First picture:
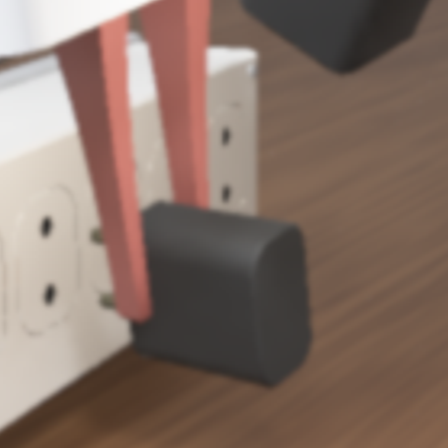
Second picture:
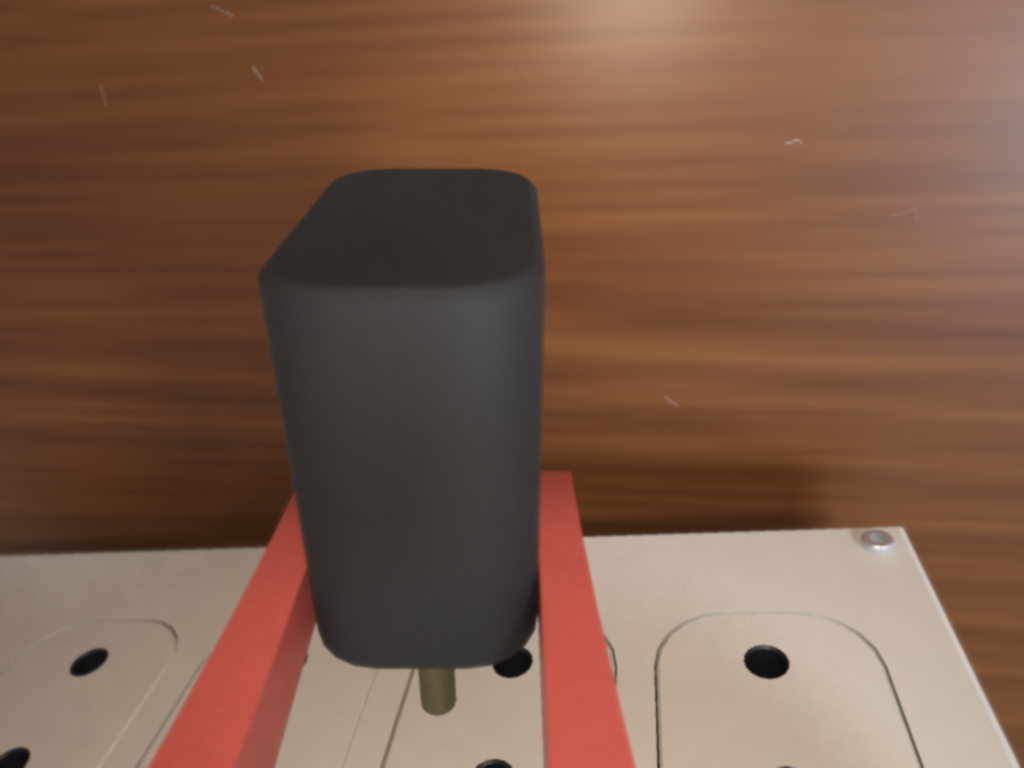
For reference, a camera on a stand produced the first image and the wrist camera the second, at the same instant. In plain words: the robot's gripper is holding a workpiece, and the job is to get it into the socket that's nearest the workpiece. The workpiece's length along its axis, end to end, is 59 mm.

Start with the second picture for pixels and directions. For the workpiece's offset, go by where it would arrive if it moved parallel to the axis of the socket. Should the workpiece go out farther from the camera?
No
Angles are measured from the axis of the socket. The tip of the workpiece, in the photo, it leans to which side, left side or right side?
left
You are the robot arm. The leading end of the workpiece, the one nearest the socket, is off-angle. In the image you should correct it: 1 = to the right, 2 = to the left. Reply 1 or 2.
1
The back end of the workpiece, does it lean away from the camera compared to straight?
No
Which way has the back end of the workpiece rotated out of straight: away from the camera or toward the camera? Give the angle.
Toward the camera, 4°
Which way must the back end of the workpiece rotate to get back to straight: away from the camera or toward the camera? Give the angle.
Away from the camera, 4°
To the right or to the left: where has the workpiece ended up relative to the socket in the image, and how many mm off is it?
To the left, 5.2 mm
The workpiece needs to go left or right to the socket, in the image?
Right
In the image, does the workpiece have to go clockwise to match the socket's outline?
Yes.
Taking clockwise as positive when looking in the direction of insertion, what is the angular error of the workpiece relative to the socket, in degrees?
-8°
